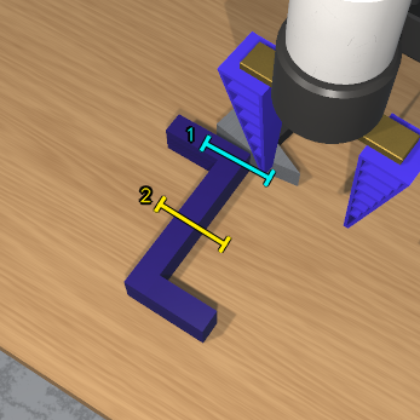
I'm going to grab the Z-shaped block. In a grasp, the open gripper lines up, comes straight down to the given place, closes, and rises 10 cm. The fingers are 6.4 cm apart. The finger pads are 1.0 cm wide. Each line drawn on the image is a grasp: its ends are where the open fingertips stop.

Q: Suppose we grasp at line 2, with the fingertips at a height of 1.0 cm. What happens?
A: It's held firmly, and lifts cleanly.
